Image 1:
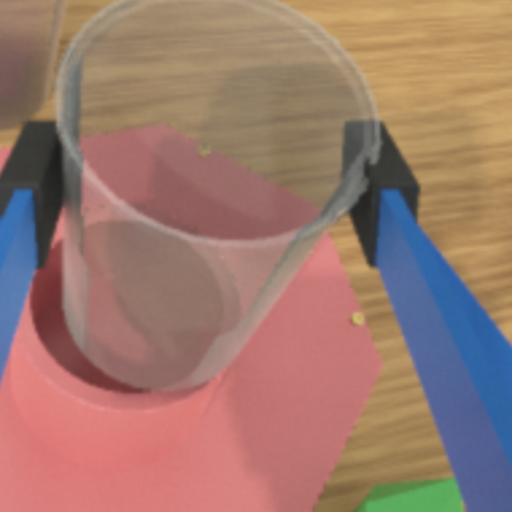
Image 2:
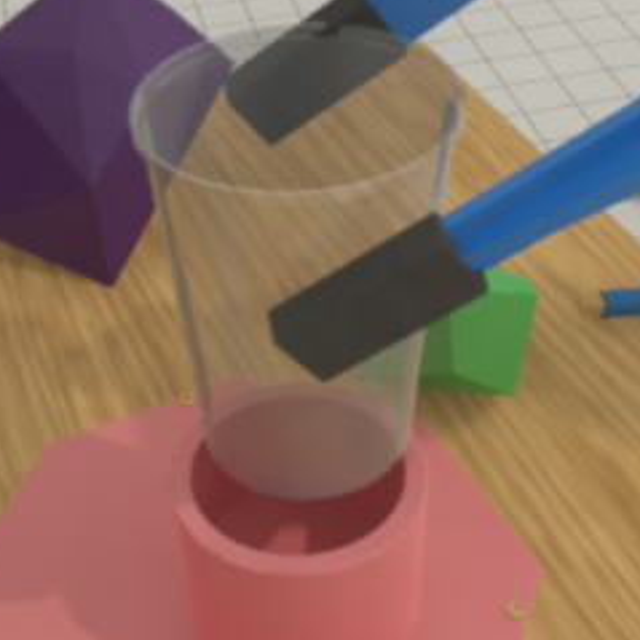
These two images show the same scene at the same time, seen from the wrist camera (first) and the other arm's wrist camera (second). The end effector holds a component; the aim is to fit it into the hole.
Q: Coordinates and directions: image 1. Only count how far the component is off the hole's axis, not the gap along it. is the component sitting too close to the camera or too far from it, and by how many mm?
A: too close to the camera, 2.0 mm

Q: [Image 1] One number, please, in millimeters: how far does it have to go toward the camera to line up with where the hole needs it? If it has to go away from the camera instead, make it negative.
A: -2.0 mm

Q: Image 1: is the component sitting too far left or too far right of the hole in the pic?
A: too far right

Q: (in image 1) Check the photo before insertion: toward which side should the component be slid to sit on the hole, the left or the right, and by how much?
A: The left, 7.2 mm

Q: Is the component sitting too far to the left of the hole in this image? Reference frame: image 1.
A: No
